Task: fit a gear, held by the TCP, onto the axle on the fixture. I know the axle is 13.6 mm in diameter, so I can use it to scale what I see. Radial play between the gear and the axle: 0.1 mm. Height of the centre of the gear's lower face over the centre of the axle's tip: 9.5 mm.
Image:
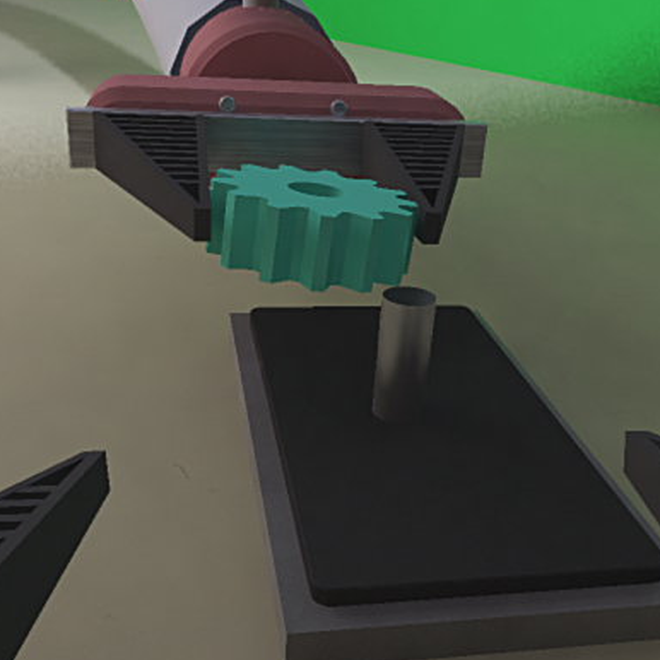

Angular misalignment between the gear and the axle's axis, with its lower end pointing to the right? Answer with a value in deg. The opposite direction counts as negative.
-5
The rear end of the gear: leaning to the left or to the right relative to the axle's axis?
Right
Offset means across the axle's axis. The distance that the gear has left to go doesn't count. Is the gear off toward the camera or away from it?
toward
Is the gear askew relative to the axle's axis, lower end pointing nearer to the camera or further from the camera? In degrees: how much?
3° nearer
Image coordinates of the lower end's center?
(307, 258)
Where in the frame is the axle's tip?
(409, 296)
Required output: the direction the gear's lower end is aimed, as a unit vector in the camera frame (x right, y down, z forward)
[-0.15, 0.90, 0.41]
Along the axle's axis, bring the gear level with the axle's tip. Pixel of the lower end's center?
(305, 294)
